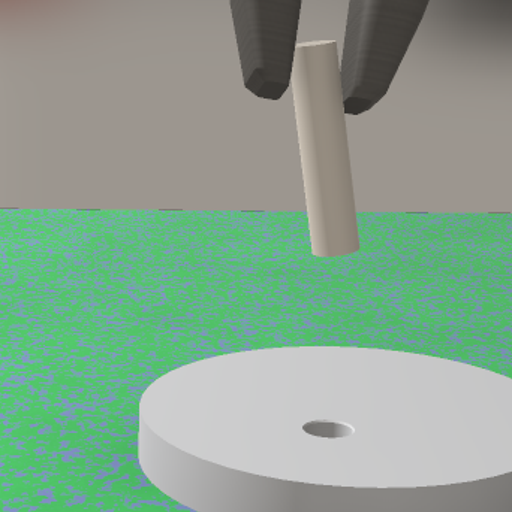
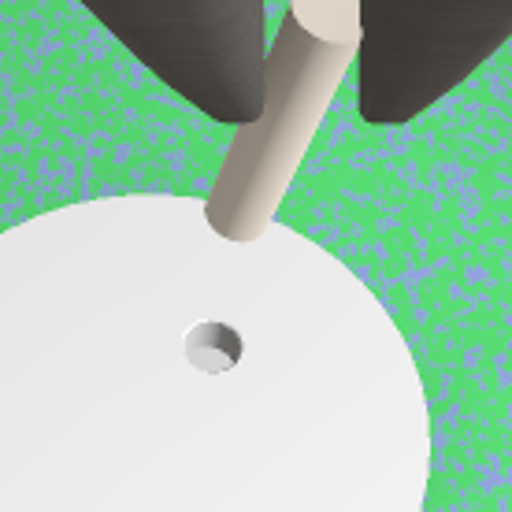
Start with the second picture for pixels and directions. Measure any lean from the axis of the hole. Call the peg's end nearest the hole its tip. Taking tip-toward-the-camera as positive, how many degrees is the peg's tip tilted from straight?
2 degrees
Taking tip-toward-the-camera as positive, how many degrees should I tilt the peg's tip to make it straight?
-2 degrees
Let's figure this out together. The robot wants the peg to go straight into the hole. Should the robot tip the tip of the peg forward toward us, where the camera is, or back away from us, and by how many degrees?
Back away from us, 2 degrees.
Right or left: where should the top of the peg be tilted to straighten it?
left
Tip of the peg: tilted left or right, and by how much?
Left by 9°
